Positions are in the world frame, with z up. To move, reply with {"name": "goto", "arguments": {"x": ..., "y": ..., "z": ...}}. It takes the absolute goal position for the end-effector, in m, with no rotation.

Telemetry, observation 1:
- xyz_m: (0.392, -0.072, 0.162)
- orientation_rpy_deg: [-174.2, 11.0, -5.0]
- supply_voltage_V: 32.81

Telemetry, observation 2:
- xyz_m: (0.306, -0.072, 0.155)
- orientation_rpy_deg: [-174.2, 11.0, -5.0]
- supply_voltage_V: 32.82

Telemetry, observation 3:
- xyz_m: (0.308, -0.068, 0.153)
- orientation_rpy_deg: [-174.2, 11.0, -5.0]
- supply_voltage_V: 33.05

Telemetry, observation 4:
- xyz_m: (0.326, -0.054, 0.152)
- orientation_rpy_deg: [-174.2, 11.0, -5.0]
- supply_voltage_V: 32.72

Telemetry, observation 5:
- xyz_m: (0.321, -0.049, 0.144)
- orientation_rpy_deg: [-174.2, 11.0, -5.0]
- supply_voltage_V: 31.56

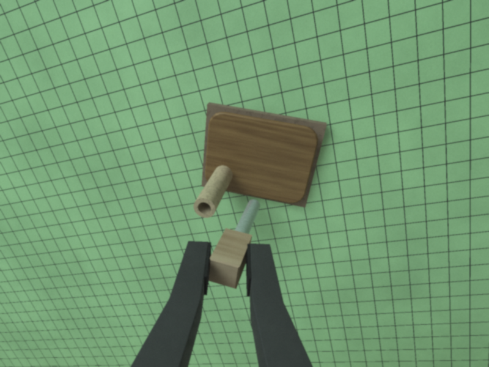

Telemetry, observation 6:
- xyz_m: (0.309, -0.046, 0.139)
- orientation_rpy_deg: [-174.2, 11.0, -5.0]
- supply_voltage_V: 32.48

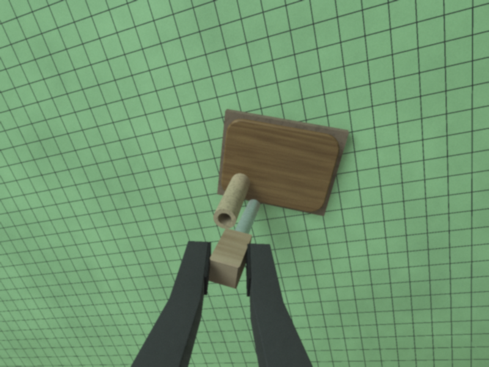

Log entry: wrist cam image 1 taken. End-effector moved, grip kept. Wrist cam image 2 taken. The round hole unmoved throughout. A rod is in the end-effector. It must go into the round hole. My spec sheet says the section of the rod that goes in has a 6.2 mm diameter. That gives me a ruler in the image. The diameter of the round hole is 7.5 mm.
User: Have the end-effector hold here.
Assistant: {"name": "goto", "arguments": {"x": 0.309, "y": -0.046, "z": 0.139}}
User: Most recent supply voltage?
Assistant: 32.48 V
